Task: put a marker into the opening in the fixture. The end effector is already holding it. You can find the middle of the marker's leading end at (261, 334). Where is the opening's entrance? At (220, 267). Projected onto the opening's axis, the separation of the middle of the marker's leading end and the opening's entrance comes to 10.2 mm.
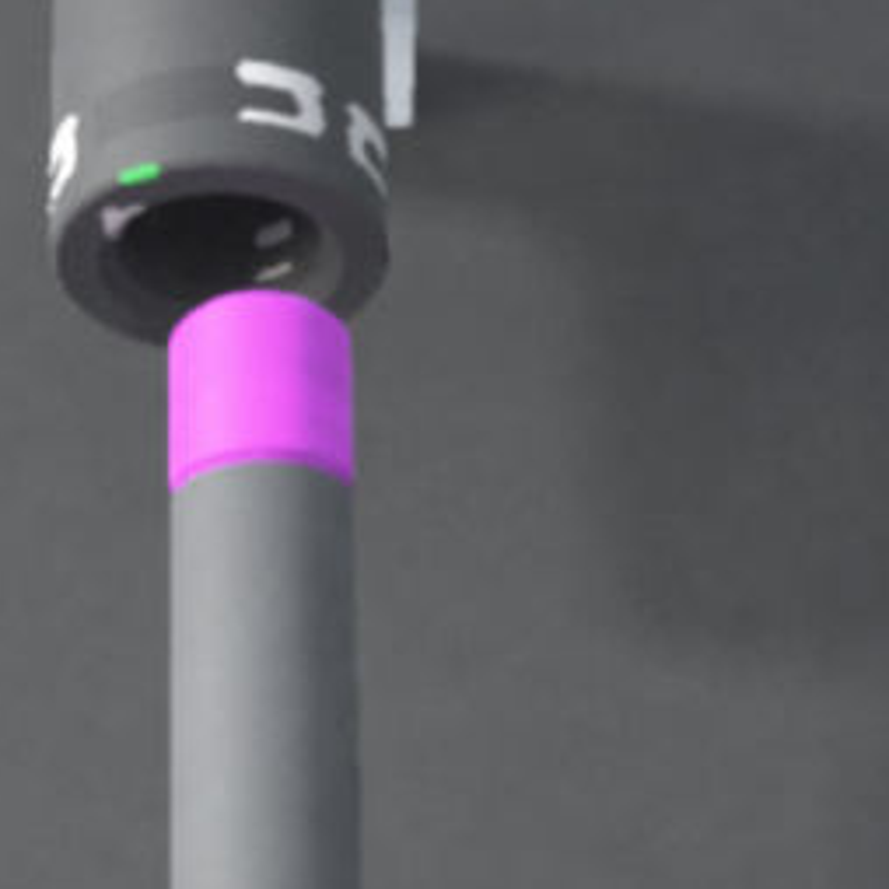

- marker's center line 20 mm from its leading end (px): (263, 591)
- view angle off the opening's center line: 58 deg
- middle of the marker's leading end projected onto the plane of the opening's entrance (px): (259, 208)
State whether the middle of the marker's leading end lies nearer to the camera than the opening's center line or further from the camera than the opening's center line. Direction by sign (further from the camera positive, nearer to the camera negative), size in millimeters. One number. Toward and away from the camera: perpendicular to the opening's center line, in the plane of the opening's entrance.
-8
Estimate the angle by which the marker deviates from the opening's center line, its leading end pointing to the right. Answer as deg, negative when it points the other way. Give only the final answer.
0
